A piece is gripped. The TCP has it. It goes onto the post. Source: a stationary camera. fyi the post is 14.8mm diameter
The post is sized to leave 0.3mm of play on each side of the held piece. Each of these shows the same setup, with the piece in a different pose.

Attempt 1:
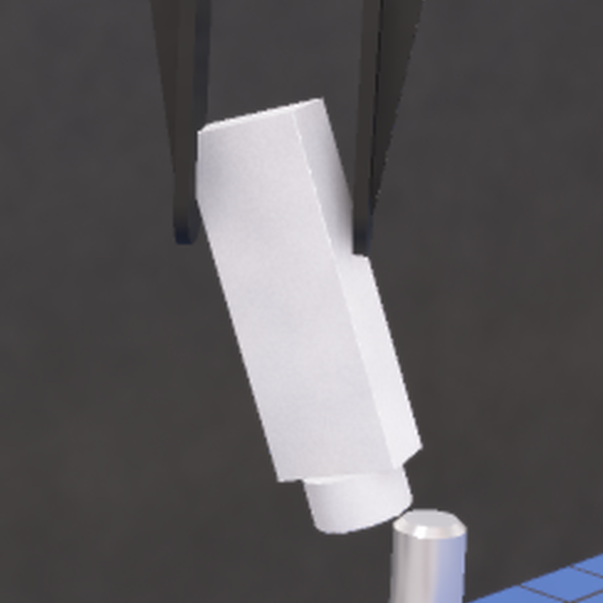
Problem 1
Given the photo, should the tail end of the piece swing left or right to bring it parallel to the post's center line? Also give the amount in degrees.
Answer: 19° right
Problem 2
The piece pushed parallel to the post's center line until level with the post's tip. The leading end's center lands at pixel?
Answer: [362, 534]

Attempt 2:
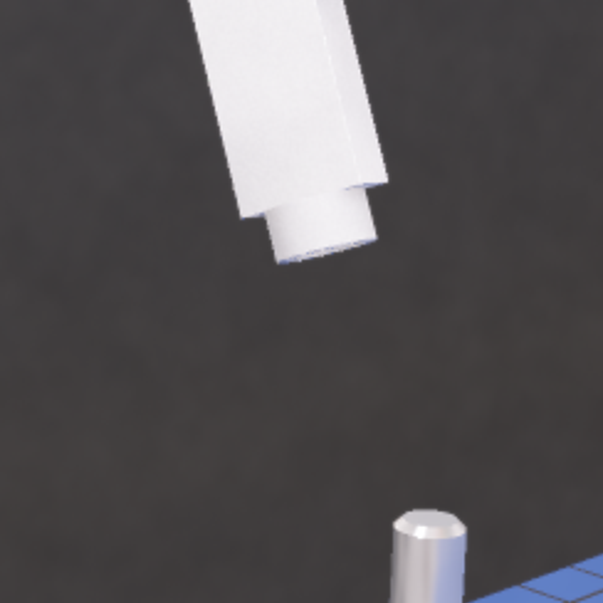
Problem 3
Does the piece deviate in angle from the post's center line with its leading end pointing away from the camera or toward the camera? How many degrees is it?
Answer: 13° toward
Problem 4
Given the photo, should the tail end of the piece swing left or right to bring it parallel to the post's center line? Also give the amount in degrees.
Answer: 17° right
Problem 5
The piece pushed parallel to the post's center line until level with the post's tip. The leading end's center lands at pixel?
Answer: [313, 539]

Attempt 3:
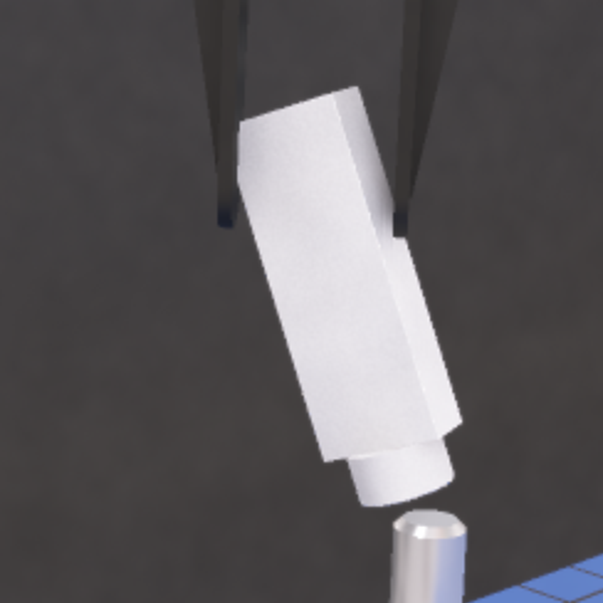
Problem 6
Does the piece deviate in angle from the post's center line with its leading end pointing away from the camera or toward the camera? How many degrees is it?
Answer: 5° toward
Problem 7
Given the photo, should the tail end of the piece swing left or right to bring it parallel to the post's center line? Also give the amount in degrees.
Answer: 20° right
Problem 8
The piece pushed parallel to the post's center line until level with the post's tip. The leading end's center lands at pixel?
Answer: [406, 518]

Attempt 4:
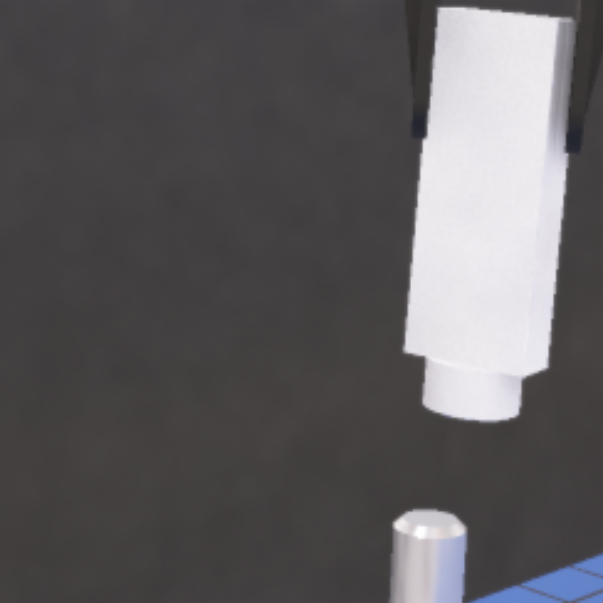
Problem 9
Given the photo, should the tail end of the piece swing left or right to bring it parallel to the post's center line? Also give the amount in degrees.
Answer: 2° left
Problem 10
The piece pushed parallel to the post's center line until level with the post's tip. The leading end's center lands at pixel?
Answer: [464, 510]

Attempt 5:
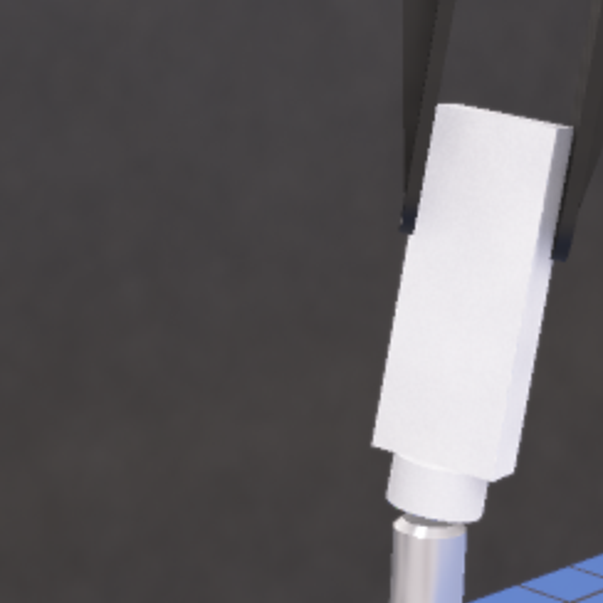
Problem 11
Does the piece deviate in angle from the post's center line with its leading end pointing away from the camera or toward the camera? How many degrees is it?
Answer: 2° toward
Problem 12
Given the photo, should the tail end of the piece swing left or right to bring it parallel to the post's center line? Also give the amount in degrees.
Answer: 7° left
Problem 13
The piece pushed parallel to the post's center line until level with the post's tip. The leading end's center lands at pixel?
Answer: [433, 515]

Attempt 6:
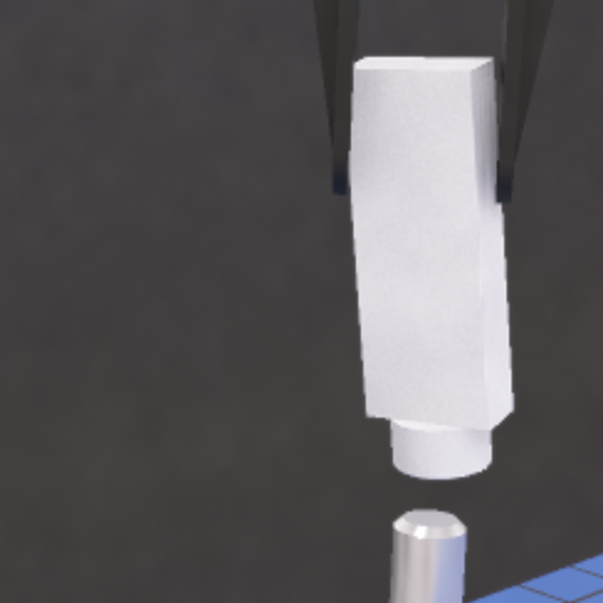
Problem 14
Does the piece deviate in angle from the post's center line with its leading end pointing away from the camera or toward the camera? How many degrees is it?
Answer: 6° away
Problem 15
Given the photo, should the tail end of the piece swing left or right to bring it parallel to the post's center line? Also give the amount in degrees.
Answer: 6° right
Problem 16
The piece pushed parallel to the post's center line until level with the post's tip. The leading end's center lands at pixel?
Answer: [439, 523]

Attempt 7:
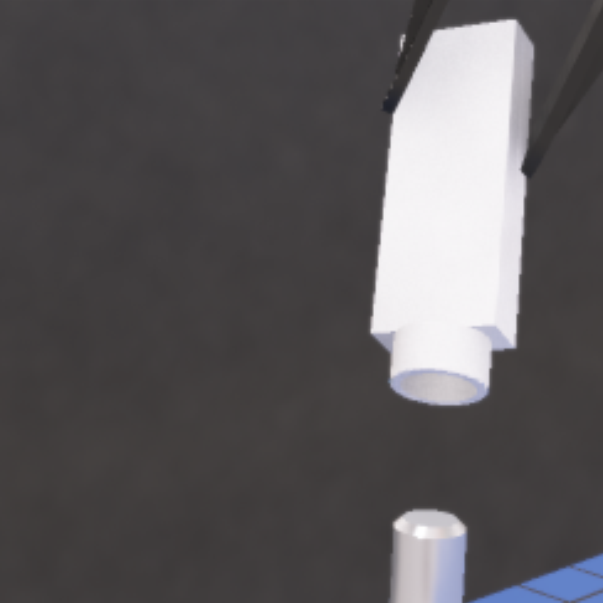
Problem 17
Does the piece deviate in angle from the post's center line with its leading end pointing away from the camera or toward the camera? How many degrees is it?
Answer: 35° toward
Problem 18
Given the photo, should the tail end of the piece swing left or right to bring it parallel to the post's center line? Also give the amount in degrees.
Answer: 1° left
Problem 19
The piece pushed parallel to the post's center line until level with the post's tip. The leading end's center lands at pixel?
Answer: [431, 522]
